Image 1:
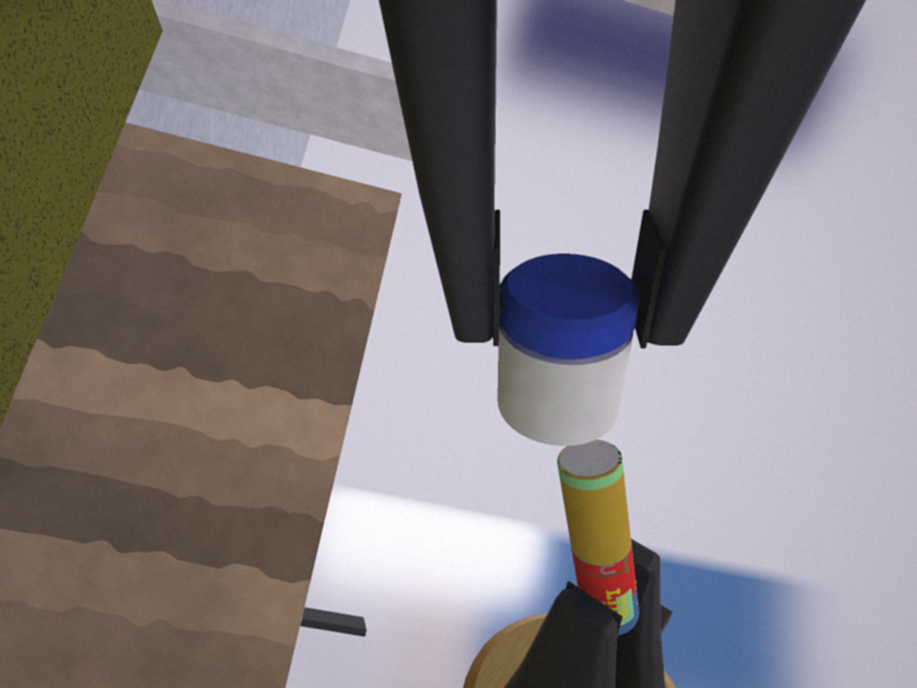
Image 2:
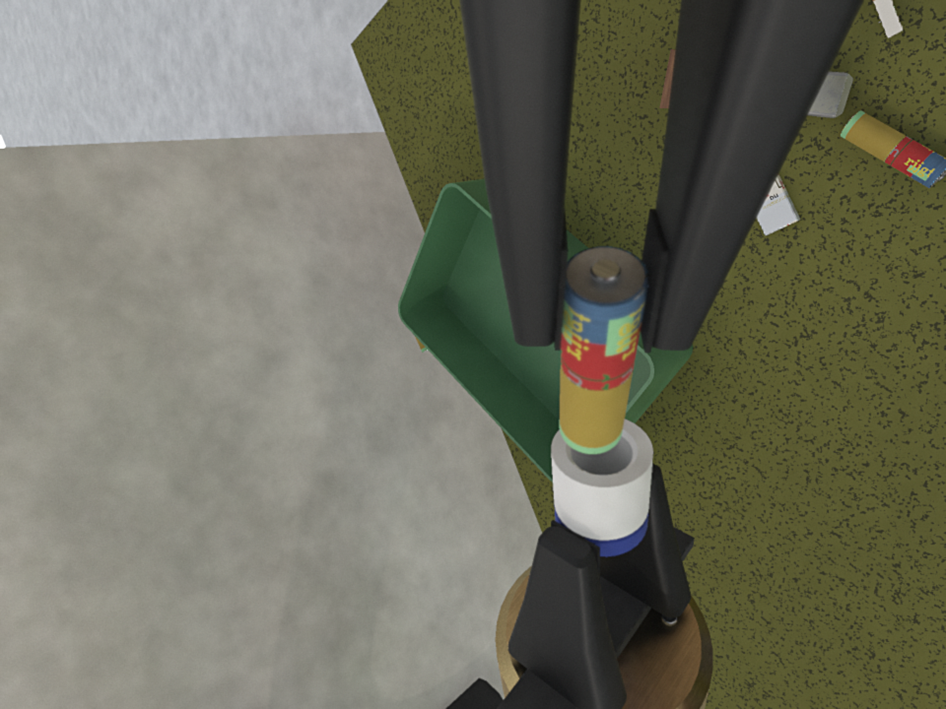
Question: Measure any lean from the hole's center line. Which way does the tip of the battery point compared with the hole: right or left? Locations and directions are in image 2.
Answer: Left
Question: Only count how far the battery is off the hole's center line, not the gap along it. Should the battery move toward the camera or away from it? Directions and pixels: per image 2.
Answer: away
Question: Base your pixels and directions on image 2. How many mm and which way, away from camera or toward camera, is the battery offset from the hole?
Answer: 8 mm toward the camera.
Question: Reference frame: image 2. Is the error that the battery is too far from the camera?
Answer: No
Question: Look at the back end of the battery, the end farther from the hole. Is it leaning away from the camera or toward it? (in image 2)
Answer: Toward it
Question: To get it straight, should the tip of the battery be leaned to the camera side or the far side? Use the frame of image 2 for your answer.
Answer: Lean it 14.9° to the camera side.
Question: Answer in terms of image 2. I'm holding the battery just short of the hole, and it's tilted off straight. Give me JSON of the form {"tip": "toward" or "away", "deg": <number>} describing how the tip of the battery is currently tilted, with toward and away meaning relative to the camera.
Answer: {"tip": "away", "deg": 14.9}
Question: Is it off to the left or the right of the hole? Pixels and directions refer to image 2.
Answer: left
